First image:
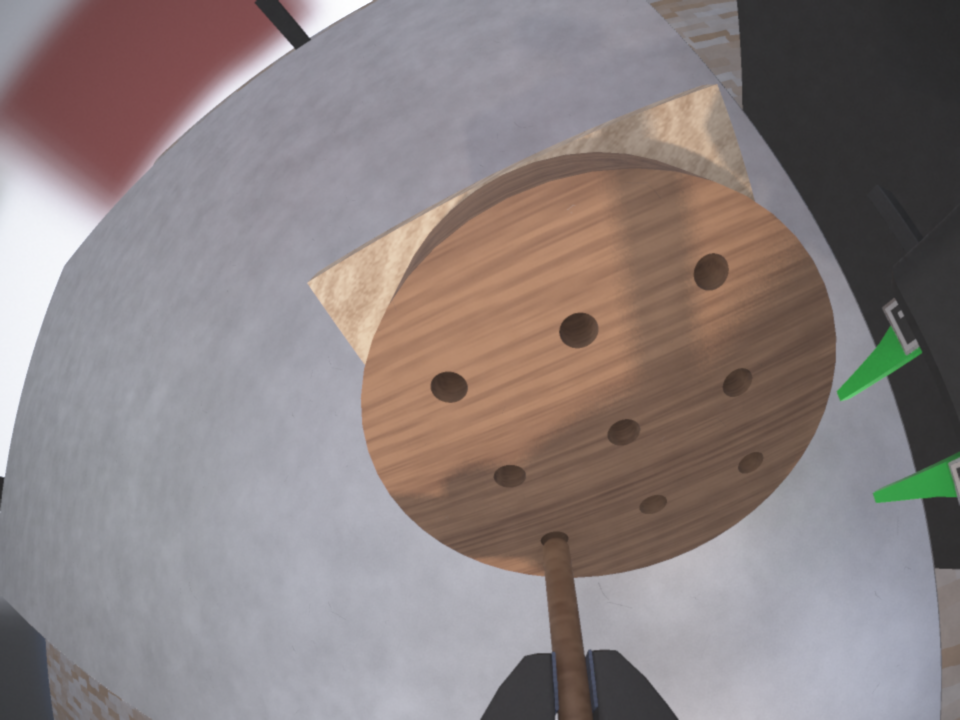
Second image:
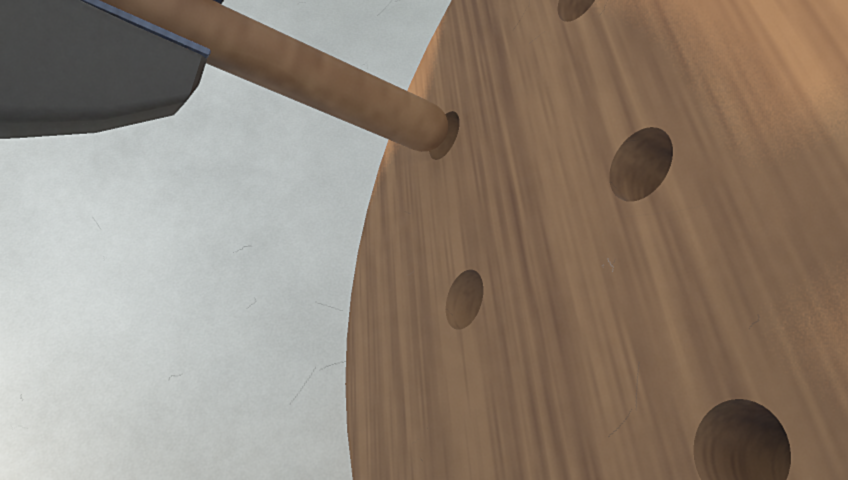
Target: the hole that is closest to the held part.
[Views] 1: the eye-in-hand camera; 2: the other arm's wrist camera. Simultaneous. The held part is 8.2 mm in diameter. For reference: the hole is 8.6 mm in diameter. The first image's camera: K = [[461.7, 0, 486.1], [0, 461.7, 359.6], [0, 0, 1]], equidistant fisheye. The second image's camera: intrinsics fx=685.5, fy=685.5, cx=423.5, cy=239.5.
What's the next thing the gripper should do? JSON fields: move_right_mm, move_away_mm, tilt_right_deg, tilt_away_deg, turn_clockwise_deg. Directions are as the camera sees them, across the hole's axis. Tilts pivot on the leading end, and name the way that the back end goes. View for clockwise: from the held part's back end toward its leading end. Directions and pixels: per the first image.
{"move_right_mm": 0.0, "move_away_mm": -0.1, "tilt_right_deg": -1, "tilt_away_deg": 0, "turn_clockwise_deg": 0}
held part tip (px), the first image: [554, 540]
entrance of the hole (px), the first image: [554, 539]
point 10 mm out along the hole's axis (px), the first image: [557, 566]
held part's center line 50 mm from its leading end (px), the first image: [572, 693]
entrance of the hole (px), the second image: [443, 135]
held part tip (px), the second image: [442, 135]
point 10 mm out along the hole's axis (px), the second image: [393, 112]
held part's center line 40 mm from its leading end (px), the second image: [207, 31]
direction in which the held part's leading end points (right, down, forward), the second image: [0.82, 0.28, 0.50]
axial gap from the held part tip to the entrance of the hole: 0.0002 m
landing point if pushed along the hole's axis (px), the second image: [443, 135]
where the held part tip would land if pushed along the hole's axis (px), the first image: [554, 540]
